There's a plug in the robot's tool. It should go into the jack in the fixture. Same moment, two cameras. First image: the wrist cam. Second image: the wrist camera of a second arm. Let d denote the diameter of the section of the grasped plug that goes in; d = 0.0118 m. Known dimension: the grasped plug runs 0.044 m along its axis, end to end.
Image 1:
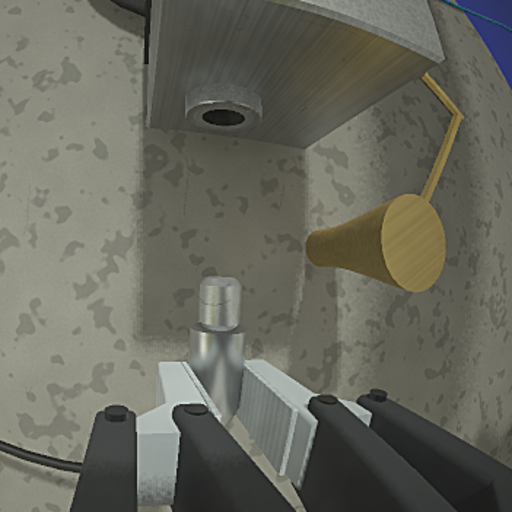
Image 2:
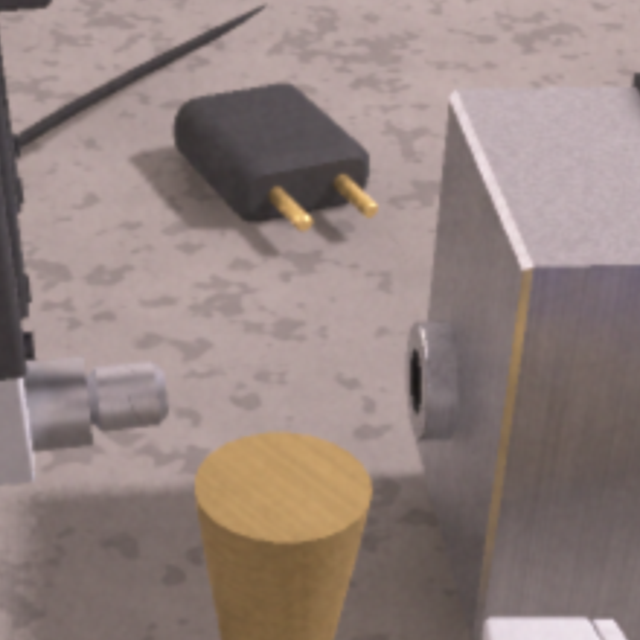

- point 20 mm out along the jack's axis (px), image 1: x=222, y=183
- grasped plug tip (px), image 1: x=221, y=277
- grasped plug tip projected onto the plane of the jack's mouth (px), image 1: x=226, y=118
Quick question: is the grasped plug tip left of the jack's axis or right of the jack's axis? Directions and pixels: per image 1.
right
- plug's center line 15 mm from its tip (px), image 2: x=83, y=401
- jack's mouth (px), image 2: x=416, y=381
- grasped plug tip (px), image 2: x=165, y=392
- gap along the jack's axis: 46.5 mm
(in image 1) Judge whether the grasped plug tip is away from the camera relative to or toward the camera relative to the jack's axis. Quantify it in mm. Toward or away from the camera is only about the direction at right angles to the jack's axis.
0.3 mm away
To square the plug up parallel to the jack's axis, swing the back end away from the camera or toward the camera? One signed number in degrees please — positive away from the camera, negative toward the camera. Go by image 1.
-4
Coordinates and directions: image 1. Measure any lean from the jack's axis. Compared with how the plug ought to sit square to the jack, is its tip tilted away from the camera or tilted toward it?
Toward it
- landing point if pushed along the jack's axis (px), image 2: x=416, y=384
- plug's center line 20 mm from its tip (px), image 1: x=217, y=348
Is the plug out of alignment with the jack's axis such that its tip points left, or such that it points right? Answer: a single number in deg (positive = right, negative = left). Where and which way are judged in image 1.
-3
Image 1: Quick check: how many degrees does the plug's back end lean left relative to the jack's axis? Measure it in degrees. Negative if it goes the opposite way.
-3
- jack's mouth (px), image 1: x=223, y=117
